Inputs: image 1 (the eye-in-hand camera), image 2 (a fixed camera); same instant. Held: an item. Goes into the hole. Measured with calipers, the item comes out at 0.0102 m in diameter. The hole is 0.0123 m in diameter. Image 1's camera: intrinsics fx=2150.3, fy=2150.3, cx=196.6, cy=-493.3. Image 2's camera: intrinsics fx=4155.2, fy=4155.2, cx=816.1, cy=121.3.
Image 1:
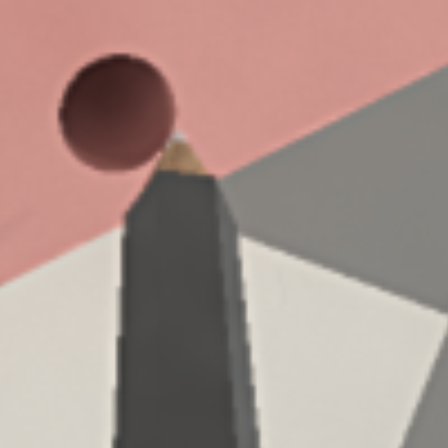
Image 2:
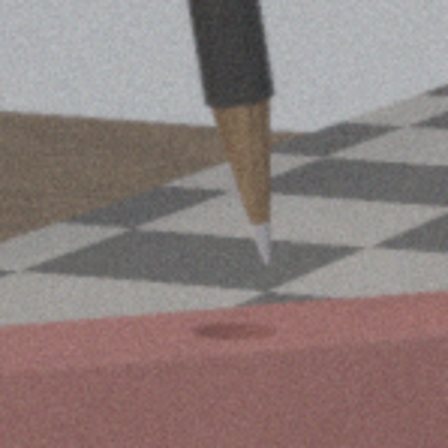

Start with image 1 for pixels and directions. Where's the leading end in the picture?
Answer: (177, 136)

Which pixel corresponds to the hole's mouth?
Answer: (117, 113)

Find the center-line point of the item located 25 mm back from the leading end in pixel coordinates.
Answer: (180, 226)

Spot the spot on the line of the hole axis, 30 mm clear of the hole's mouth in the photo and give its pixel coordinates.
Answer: (168, 199)

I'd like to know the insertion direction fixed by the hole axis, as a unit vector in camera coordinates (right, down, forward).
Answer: [-0.19, 0.02, 0.98]

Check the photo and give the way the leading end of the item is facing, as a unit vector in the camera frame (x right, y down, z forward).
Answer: [-0.02, -0.02, 1.00]

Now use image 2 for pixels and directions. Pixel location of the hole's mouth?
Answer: (235, 331)

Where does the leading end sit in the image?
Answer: (267, 262)

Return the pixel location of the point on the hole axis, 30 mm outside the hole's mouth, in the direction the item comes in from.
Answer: (237, 125)

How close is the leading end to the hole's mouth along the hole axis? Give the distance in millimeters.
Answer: 10.1 mm

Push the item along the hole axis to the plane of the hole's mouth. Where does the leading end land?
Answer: (266, 330)

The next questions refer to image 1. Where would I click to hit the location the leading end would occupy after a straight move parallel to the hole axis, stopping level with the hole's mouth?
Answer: (160, 110)

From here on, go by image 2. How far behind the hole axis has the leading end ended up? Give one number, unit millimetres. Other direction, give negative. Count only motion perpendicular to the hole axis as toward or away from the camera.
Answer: +0.1

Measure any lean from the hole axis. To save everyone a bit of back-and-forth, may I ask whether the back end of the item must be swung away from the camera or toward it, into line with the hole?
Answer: Away

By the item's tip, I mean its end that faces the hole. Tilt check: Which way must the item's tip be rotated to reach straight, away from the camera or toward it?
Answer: The tip must be rotated 2° toward the camera.

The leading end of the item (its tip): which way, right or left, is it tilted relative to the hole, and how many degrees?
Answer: Right, 10°

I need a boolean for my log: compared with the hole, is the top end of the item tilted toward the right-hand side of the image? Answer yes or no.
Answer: no

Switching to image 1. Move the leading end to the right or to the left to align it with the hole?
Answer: left
